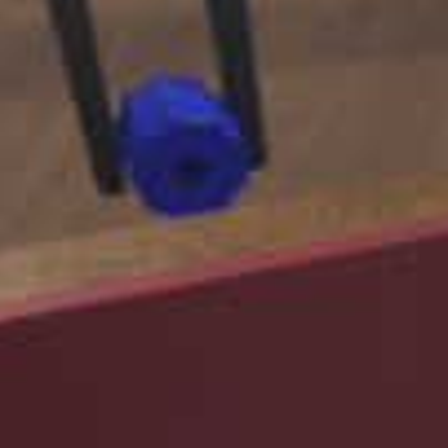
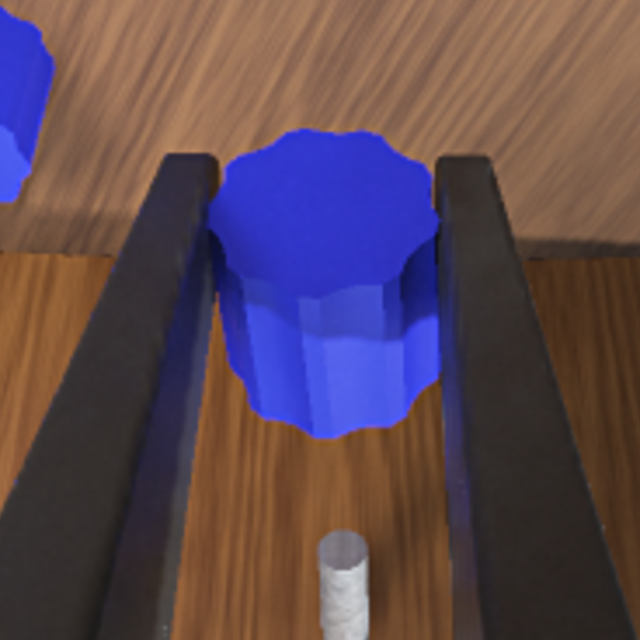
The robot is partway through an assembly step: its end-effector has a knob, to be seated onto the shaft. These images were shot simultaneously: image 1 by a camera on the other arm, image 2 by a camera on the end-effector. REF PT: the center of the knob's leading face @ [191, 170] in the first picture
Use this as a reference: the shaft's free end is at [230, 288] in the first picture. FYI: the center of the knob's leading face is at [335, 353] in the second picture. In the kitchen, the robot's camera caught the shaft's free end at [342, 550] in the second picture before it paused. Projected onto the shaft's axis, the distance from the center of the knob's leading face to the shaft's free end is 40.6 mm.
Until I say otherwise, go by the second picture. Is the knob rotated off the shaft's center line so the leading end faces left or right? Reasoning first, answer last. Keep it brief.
Leading end at [335, 353]
20 mm back along its center line: [323, 214]
If it were straight, that would be at [331, 213]
The difference has a component of 8.7 px left
At about 11.74 px/mm, that's 8.7 / 11.74 = 0.7 mm
Its rear end leans asin(0.7 / 20) = 2° that way, so its leading end points right
Answer: Right
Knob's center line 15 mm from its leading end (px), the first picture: [175, 136]
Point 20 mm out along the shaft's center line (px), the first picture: [210, 231]
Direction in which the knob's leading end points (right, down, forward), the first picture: [0.38, 0.47, -0.80]
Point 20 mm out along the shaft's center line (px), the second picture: [339, 458]
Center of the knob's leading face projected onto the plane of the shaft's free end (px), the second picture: [342, 560]
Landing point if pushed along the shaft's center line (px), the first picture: [228, 280]
